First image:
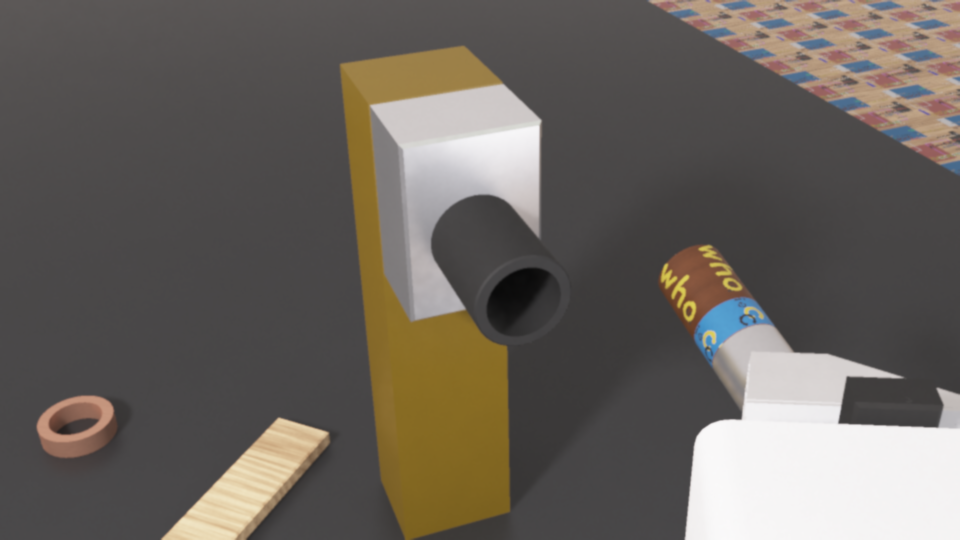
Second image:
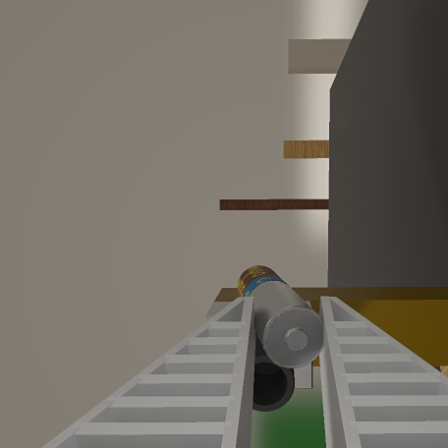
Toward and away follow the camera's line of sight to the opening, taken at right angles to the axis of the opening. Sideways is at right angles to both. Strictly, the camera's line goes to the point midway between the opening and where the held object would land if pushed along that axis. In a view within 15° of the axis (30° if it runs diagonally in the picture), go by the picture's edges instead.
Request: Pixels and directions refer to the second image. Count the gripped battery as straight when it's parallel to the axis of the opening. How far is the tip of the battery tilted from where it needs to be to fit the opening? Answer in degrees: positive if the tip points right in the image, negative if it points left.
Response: -12°
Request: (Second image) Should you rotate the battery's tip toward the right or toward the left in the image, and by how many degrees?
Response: Toward the right, 12°
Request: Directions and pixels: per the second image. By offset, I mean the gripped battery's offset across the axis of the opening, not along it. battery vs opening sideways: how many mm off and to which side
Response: 6.4 mm, left
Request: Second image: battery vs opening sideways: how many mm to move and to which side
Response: 6.4 mm, right
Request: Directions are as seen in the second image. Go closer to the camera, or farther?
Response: Farther.
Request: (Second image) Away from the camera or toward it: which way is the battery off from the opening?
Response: toward
